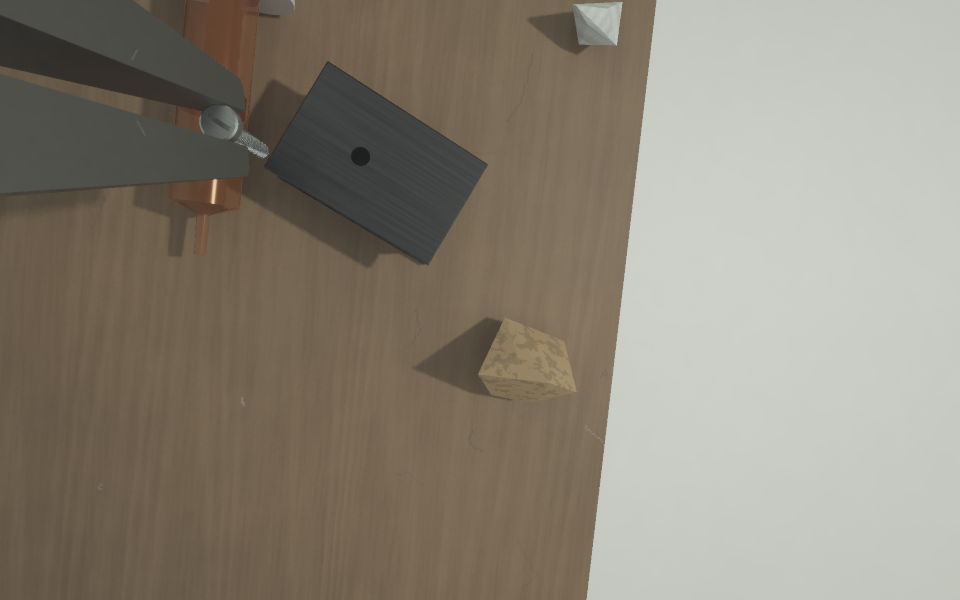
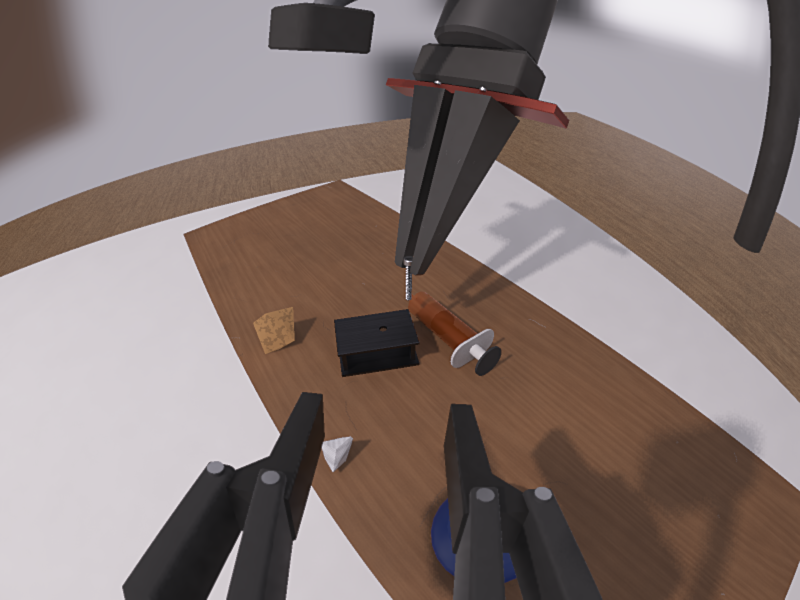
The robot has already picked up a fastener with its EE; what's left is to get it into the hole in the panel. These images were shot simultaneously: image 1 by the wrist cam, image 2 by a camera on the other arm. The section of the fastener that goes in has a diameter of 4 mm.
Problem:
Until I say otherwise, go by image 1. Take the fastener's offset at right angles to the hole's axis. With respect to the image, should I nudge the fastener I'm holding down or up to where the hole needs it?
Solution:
up
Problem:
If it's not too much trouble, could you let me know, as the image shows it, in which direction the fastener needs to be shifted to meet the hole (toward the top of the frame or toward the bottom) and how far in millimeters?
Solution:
Toward the top of the frame, 1 mm
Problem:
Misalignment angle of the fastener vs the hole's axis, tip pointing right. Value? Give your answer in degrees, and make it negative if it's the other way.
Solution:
3
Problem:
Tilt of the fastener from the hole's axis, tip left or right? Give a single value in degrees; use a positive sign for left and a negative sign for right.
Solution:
-3
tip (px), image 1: [261, 150]
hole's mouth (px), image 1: [360, 156]
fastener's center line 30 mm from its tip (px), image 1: [221, 124]
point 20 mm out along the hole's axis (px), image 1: [356, 142]
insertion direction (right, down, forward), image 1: [-0.16, -0.07, 0.99]
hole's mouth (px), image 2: [383, 328]
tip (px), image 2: [408, 298]
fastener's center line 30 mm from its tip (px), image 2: [409, 260]
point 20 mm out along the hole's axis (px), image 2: [381, 305]
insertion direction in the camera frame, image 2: [0.03, 0.78, 0.62]
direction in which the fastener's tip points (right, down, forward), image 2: [-0.01, 0.80, 0.59]
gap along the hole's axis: 0.011 m
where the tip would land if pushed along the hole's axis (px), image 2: [408, 311]
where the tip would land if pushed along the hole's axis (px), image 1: [270, 158]
